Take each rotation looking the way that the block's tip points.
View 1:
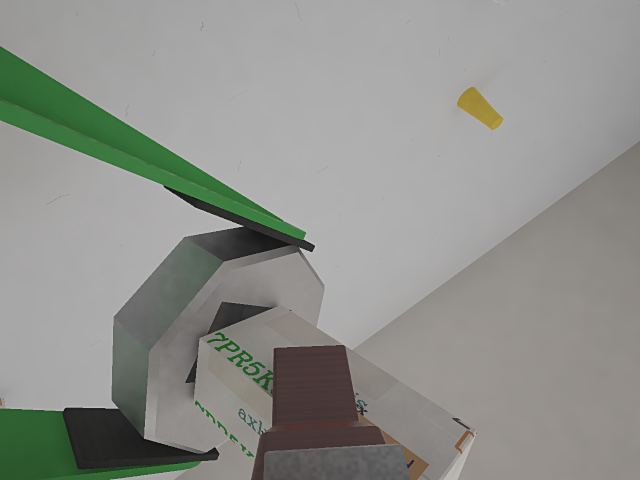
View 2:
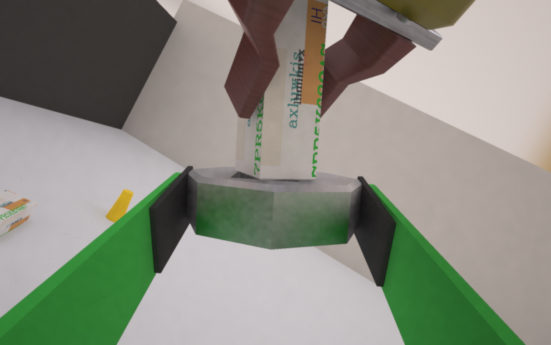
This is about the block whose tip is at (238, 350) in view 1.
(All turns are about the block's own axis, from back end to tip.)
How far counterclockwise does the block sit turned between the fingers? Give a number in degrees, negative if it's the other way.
-15
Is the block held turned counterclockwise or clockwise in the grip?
Clockwise
